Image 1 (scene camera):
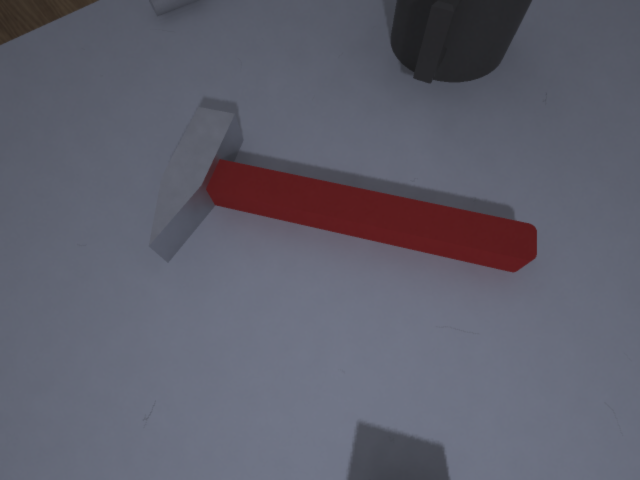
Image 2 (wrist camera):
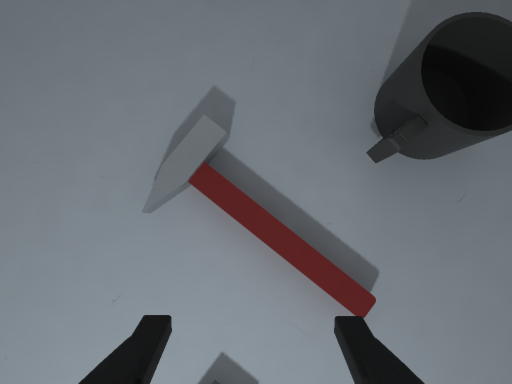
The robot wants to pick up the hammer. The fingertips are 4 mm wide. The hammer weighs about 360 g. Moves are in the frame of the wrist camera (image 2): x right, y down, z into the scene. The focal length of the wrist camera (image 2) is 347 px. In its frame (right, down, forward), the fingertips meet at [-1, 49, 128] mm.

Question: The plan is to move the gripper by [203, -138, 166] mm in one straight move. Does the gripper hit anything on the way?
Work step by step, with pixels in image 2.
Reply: Path of the gripper's tip: [253, 324] to [493, 86]
Height above the table: 166 mm to 15 mm
After 177 mm, a finger hits the mug at [486, 136].
Answer: Yes.

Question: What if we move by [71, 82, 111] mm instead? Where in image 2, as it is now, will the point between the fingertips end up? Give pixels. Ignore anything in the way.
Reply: [357, 381]

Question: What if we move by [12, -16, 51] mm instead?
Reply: [278, 255]

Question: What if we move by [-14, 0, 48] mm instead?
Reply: [226, 288]

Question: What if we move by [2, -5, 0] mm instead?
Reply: [258, 310]
